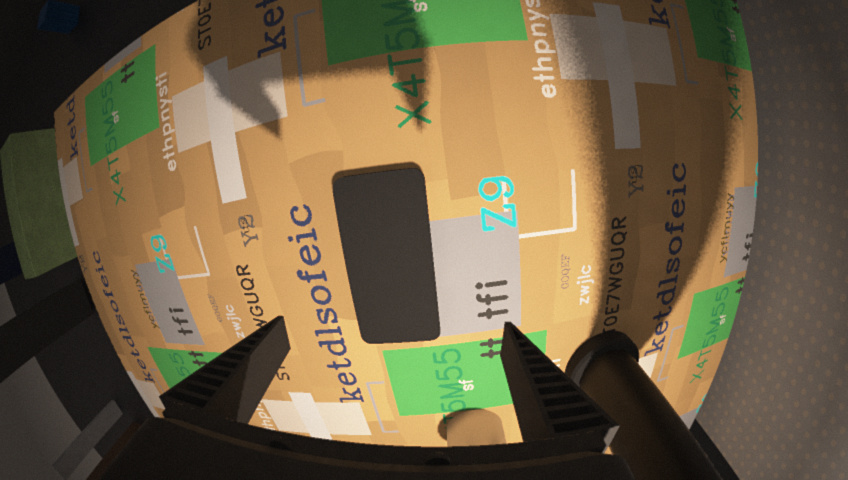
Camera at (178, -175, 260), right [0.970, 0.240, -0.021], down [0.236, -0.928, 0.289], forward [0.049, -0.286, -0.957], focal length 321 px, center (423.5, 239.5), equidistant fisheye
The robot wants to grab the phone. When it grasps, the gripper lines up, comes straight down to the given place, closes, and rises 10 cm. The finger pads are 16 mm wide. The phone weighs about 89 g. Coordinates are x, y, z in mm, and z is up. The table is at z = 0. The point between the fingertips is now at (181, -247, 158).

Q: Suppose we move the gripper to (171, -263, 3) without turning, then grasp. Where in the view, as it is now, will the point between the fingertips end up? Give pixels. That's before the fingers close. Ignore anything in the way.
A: (397, 246)

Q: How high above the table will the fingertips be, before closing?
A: 3 mm

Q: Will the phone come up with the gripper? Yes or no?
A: No
